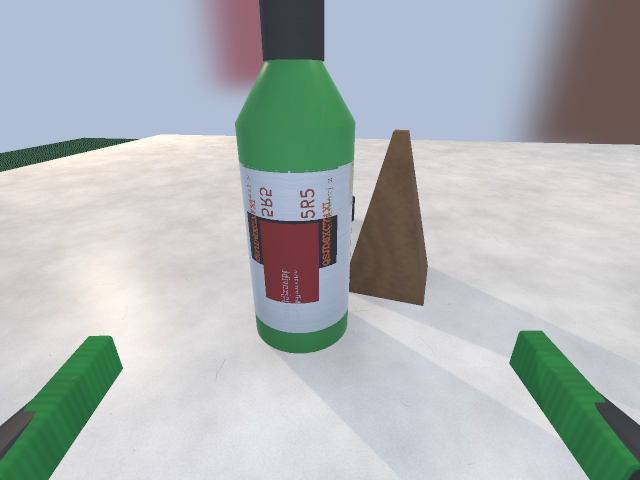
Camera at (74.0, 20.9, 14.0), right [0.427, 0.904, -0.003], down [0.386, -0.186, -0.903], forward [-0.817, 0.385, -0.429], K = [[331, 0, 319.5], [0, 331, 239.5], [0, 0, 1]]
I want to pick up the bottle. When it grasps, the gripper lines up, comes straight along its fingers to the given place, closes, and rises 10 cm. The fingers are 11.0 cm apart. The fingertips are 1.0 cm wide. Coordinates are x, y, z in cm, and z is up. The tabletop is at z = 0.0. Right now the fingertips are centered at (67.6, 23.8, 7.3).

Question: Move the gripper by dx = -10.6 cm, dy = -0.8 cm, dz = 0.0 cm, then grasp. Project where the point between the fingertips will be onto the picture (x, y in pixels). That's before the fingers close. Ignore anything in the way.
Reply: (219, 222)

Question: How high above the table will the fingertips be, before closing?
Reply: 7.3 cm

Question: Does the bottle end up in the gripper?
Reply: No.

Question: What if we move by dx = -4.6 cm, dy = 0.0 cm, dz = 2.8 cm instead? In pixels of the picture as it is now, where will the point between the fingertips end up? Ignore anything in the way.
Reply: (262, 205)

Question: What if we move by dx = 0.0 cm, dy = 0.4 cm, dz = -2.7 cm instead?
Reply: (328, 410)

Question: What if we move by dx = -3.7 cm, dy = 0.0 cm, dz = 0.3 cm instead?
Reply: (274, 275)

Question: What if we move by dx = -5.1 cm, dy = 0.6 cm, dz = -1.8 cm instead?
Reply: (281, 300)
